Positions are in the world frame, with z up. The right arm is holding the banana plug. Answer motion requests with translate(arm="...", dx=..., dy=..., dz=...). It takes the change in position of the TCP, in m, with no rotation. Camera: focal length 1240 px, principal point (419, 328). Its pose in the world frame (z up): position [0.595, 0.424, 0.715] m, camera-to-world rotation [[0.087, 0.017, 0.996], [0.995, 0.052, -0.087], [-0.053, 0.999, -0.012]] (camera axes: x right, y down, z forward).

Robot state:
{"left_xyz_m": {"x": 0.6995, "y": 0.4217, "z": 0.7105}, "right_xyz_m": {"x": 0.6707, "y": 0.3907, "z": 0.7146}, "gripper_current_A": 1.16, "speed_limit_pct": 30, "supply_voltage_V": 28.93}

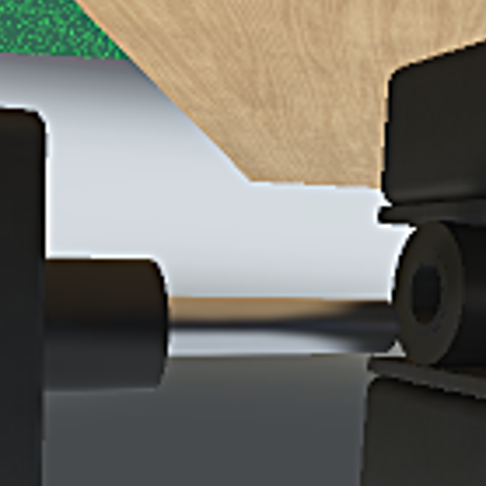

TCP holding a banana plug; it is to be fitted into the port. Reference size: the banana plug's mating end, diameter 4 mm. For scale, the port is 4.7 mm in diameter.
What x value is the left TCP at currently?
0.6995

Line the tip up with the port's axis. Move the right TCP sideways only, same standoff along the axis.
translate(arm="right", dx=-0.0014, dy=0.0009, dz=-0.0025)
